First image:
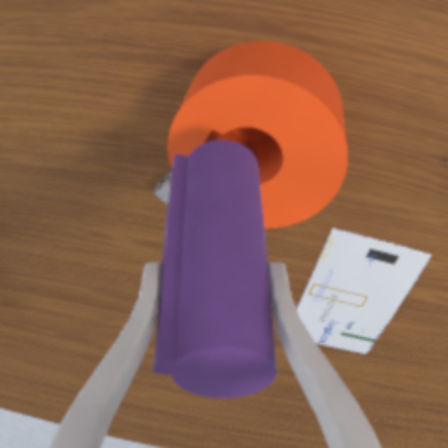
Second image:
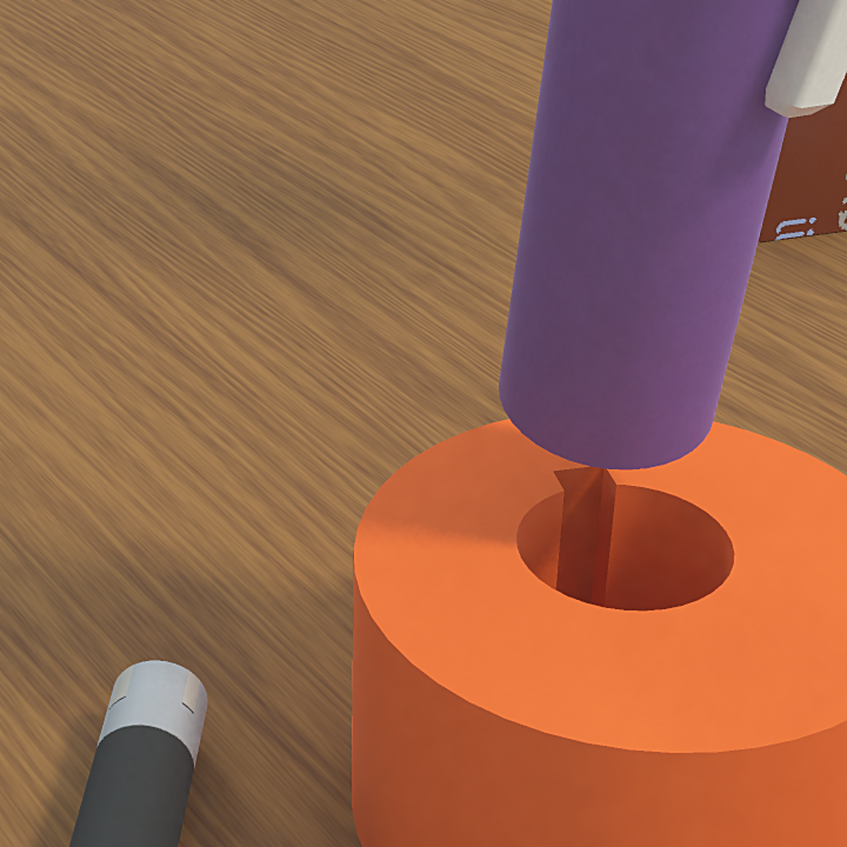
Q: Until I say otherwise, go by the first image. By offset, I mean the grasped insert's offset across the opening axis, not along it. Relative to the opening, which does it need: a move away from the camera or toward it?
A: away
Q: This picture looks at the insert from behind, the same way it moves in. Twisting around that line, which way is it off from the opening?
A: Counterclockwise.
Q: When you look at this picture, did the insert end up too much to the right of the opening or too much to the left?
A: left
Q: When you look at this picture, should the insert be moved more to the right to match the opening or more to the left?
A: right
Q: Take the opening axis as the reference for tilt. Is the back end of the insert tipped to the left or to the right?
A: right
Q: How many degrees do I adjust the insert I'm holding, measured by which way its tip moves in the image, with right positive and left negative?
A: 10°
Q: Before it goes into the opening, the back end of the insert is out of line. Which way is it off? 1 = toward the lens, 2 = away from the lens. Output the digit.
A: 2
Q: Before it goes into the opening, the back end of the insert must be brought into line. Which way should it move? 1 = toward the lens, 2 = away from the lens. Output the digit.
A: 1
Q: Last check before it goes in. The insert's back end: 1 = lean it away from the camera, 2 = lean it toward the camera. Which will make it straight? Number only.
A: 2
